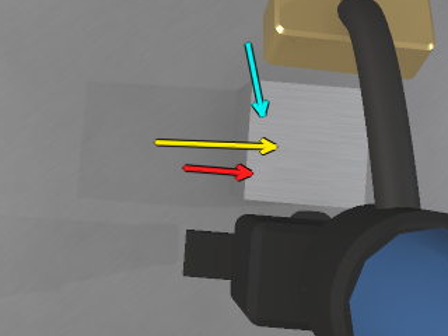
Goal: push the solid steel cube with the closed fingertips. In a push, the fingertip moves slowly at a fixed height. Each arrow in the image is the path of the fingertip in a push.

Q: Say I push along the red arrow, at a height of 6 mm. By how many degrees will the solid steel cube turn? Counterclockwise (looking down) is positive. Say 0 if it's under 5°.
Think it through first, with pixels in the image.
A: The push goes from [185, 167] to [249, 173].
In the image, it goes mostly right.
The center of mass is at [295, 145]. Projected to the push's height, it's at [287, 146].
The push's line passes below the center of mass.
Pushing right, below the center of mass, turns it counterclockwise.
Answer: 10
